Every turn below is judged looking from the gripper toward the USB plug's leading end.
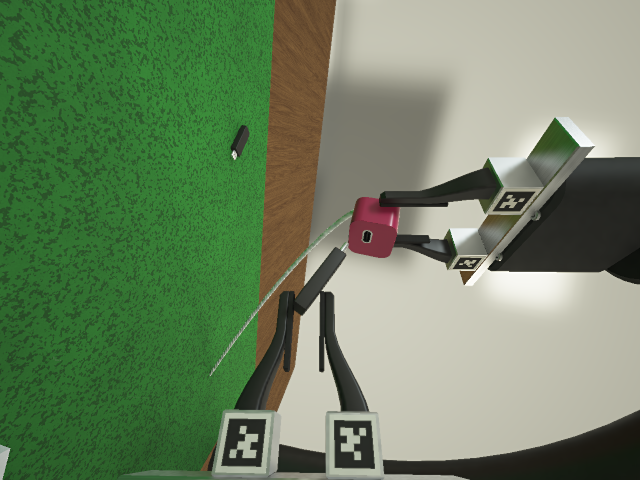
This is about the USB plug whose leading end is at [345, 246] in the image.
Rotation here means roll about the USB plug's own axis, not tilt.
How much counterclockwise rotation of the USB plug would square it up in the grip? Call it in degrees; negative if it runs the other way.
+13.3
